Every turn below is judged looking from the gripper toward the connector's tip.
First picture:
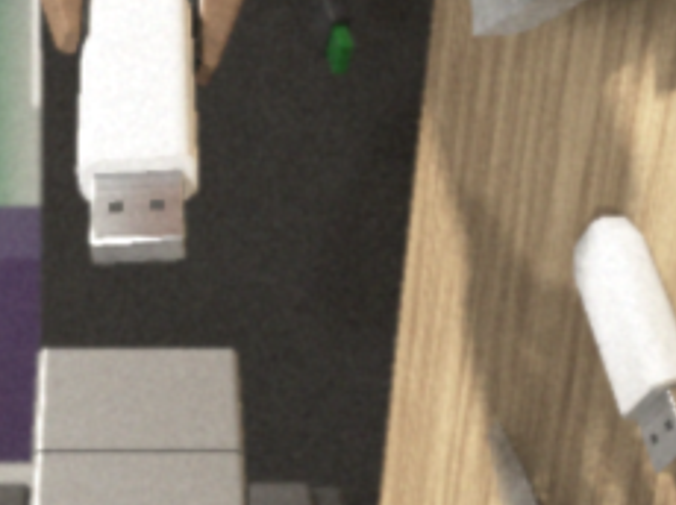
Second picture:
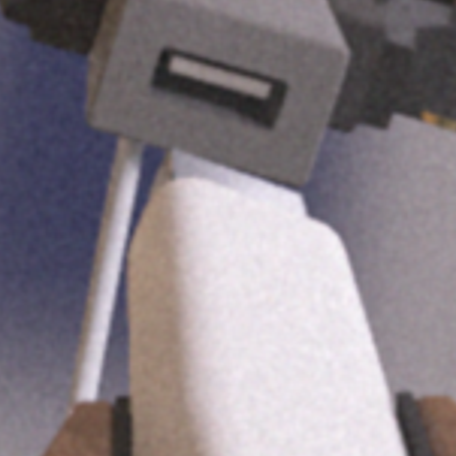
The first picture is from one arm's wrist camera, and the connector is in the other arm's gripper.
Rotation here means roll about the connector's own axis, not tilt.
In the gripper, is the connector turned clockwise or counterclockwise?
Clockwise
